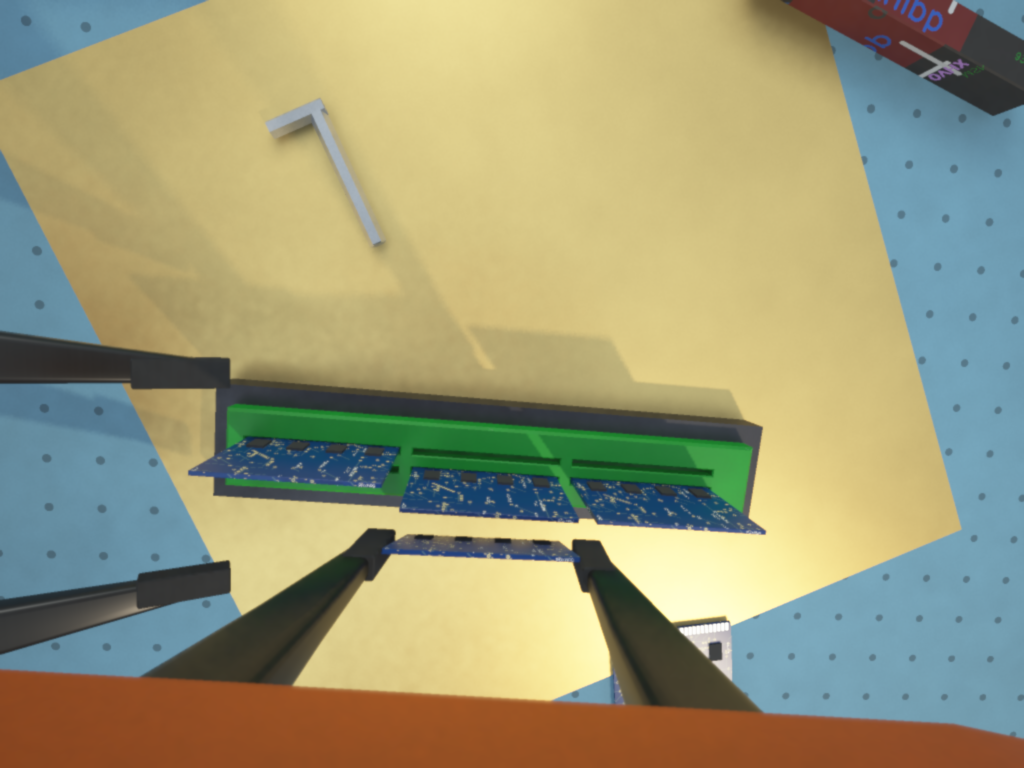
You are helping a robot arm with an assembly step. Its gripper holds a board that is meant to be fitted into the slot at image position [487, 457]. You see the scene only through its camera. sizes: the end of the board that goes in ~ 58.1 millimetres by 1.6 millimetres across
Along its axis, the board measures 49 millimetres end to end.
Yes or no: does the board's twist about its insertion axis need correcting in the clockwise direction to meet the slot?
Yes
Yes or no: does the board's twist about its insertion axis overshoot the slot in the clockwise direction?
No
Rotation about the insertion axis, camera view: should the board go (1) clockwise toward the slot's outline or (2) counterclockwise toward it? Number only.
1
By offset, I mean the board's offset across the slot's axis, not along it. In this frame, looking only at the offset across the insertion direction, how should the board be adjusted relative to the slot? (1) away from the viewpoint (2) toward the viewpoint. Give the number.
2
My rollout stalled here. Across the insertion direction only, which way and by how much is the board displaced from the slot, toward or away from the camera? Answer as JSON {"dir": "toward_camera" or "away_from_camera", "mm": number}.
{"dir": "away_from_camera", "mm": 29}
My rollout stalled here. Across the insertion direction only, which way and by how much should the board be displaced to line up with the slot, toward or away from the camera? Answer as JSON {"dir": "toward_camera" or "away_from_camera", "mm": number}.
{"dir": "toward_camera", "mm": 29}
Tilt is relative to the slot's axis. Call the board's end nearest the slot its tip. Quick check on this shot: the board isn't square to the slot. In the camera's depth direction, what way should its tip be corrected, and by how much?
Toward the camera, 19°
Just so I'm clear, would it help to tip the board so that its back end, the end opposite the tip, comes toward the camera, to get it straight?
No
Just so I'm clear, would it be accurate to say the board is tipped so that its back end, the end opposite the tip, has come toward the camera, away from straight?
Yes
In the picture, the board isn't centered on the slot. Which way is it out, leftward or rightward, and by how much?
Leftward, 5 mm
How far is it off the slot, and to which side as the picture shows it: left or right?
5 mm to the left
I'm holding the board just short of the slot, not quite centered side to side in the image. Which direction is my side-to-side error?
Leftward.
